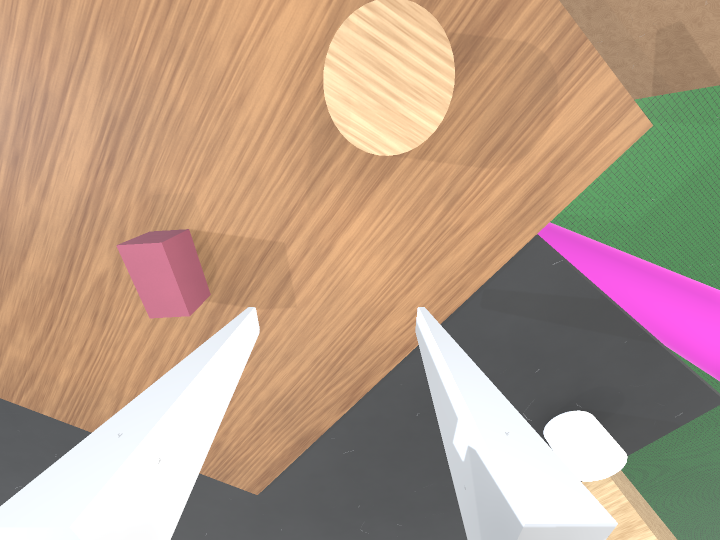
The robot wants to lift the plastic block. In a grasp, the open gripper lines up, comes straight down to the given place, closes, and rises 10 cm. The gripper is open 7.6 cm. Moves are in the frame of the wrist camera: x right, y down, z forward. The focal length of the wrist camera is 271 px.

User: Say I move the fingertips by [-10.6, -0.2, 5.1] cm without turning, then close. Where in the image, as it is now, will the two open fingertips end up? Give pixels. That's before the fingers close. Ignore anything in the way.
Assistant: [127, 302] and [242, 302]

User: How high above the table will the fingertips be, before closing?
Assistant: 0.6 cm

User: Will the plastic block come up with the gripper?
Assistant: Yes.
